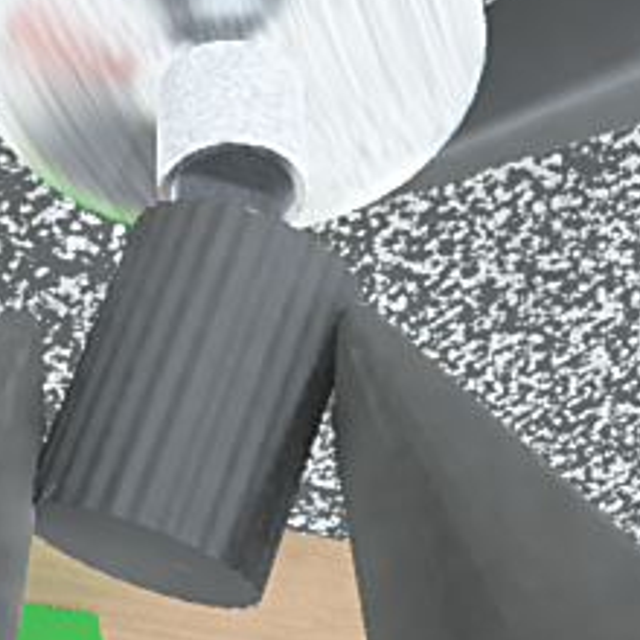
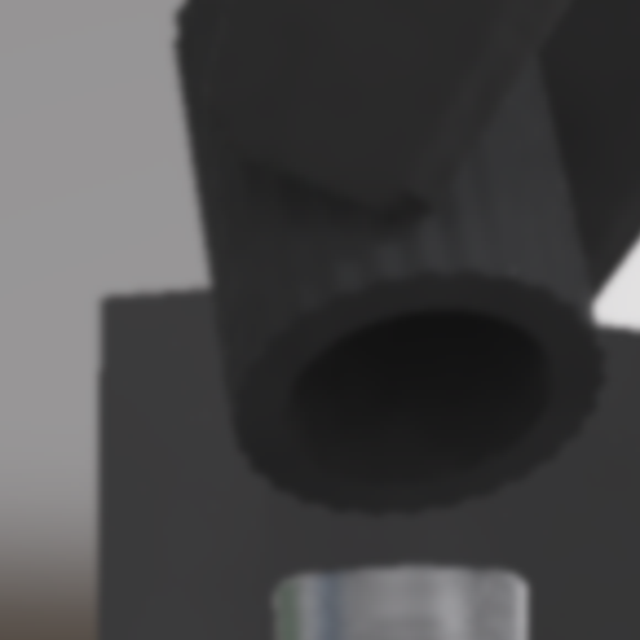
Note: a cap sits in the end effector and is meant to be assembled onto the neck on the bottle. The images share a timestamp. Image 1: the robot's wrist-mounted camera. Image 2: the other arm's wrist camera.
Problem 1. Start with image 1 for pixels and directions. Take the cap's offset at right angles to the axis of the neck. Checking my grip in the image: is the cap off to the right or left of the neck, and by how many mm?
Right, 1 mm
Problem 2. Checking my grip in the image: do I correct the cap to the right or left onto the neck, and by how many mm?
Left, 1 mm
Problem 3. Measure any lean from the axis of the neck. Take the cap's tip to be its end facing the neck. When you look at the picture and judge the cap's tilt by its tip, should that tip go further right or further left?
The tip should go further left.
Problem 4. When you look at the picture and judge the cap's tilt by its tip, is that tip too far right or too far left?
The tip is too far right.
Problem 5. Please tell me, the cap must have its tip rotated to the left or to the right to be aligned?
To the left.
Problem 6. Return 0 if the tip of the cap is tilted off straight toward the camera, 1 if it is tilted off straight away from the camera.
0
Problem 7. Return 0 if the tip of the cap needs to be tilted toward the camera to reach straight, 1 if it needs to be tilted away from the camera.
1
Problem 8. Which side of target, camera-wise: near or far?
Near.
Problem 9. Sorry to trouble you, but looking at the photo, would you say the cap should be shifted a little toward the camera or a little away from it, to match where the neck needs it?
away
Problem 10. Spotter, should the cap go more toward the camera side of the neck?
No
